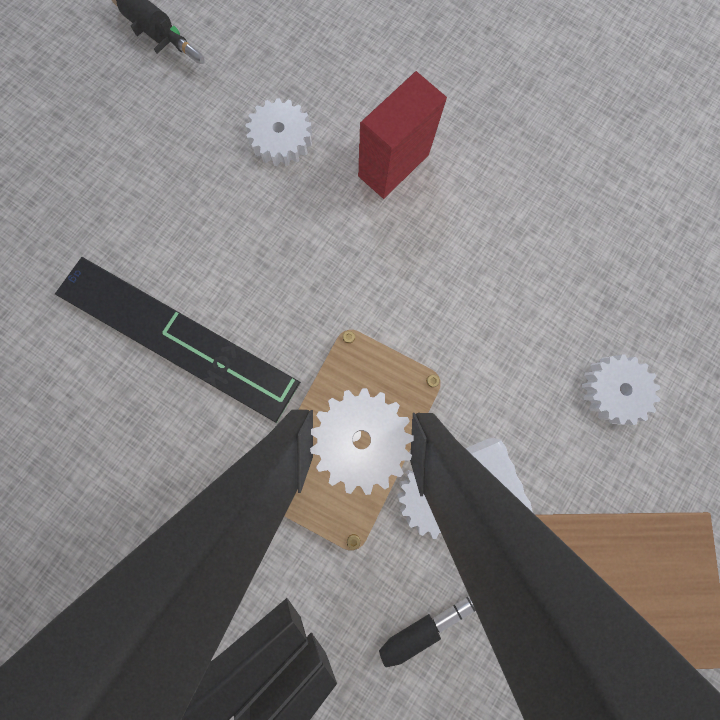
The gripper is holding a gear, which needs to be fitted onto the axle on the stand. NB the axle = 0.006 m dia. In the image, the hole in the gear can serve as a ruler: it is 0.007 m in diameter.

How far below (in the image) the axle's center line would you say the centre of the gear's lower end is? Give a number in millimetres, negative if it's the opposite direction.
0.8
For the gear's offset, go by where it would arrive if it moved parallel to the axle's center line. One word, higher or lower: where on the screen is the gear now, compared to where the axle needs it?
lower
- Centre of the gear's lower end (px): (361, 440)
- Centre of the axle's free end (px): (354, 434)
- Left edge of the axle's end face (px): (347, 434)
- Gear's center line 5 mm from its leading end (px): (361, 439)
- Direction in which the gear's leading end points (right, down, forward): [0.00, 0.25, 0.97]
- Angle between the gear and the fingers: 23.7°
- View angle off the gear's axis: 1.2°
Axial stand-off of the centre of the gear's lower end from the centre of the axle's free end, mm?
Unclear from nearly end-on: roughly 15 to 31 mm. A look from the side would help.
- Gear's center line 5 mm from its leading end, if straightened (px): (362, 441)
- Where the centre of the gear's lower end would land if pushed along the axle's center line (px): (360, 436)
